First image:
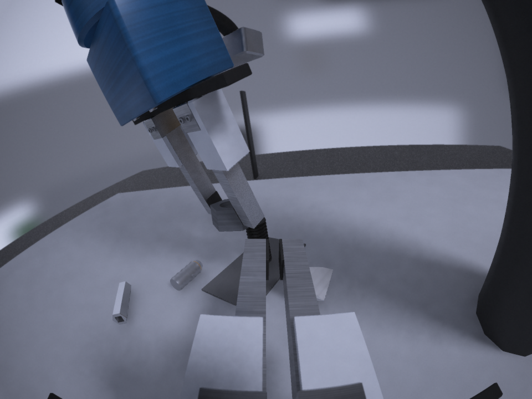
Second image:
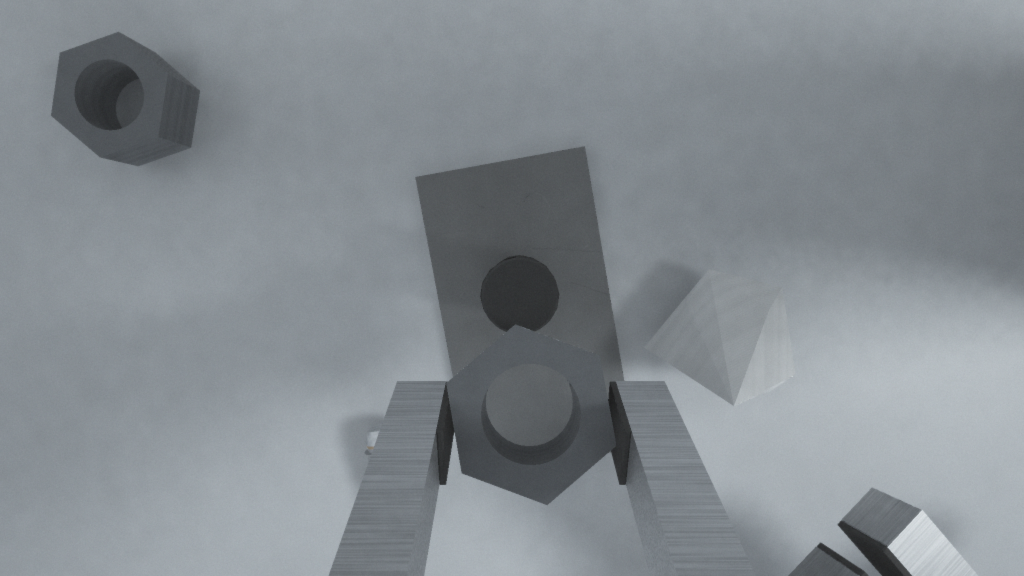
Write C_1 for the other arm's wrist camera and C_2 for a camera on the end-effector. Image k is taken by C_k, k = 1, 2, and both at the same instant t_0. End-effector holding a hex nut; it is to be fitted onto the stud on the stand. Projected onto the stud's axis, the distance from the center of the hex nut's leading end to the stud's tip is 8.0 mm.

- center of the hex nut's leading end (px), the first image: [234, 223]
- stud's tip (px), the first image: [254, 219]
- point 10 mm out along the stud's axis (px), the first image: [253, 209]
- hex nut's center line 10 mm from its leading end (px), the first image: [233, 212]
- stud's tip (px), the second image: [520, 296]
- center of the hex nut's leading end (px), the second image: [529, 401]
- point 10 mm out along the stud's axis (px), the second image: [520, 299]
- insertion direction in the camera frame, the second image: [0.00, -0.06, 1.00]
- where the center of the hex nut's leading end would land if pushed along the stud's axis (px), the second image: [528, 393]
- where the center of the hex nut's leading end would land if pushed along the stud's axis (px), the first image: [236, 232]

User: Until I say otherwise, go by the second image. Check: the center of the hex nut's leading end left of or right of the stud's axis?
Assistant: right

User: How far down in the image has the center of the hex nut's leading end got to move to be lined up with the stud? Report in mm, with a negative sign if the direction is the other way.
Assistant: -24

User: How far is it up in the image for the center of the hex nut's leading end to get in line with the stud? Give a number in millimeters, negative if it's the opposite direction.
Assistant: 24

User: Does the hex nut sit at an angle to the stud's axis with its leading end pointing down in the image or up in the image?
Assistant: down

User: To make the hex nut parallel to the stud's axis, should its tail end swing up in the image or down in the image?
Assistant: down

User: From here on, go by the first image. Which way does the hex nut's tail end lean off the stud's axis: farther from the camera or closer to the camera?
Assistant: farther

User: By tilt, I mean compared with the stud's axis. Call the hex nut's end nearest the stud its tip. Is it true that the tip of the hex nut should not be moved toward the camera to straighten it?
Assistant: Yes

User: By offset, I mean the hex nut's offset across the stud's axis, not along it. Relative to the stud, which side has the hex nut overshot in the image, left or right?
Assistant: Left

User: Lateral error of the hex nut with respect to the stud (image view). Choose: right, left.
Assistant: Left

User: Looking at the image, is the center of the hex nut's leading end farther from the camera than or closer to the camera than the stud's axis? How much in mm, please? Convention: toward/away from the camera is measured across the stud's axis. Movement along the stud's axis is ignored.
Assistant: 17 mm closer

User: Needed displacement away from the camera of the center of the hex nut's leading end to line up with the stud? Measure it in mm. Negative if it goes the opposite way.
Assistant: 17
